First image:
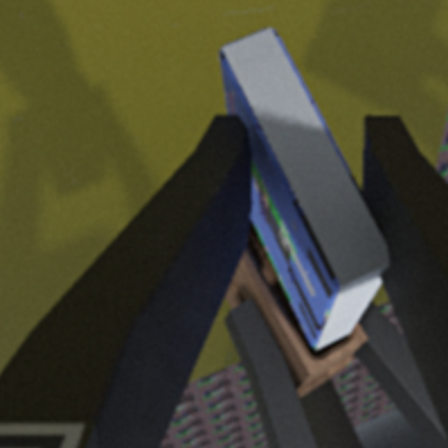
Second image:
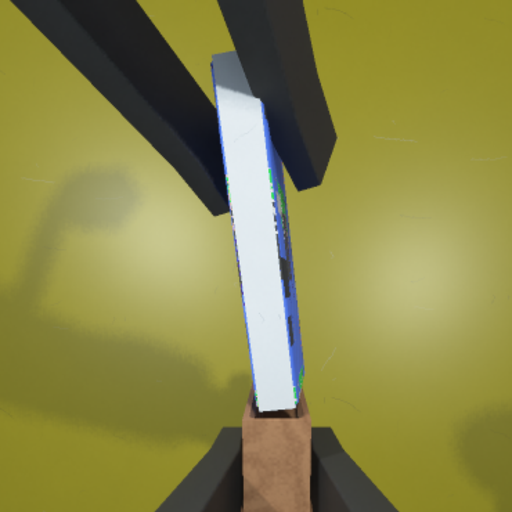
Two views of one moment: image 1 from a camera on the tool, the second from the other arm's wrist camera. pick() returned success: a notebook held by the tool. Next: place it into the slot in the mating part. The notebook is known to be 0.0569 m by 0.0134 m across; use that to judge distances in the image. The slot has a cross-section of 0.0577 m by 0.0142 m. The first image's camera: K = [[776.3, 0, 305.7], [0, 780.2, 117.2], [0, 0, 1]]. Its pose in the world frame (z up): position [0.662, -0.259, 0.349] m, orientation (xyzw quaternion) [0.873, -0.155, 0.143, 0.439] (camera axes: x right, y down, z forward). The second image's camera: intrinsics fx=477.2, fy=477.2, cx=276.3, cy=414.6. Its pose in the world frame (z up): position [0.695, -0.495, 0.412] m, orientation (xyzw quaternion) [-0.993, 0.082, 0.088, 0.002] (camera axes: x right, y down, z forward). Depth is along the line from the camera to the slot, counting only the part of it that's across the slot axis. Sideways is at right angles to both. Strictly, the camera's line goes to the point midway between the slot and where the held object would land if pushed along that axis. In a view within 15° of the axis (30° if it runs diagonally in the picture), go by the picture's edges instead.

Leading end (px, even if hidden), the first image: [292, 257]
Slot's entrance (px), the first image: [285, 266]
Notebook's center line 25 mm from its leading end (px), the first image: [294, 237]
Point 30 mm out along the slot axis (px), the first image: [297, 236]
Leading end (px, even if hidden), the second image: [284, 390]
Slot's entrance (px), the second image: [276, 397]
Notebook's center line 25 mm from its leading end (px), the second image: [276, 322]
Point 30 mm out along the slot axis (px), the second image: [276, 314]
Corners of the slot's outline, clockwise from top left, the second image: [260, 383], [293, 383], [299, 417], [253, 417]
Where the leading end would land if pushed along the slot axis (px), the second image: [284, 397]
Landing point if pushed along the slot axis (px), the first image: [291, 259]

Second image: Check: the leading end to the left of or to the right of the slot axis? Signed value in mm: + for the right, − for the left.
2.8

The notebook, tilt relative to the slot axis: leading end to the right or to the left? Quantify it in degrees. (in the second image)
7 deg right

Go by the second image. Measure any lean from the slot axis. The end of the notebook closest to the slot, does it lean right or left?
It leans right.

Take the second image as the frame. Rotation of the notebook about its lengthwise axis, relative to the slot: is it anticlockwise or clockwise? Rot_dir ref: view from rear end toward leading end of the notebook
Clockwise

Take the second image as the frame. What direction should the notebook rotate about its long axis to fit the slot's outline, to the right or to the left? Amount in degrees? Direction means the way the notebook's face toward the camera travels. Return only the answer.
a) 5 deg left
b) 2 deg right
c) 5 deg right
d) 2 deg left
c

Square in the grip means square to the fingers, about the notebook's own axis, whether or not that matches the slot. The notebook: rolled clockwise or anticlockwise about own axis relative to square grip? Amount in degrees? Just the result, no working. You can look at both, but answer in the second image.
26 deg anticlockwise

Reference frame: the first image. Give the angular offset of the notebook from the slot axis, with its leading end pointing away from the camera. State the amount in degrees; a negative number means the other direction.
6

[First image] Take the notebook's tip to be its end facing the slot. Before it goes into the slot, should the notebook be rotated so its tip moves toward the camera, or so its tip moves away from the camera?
It should be rotated so its tip moves toward the camera.
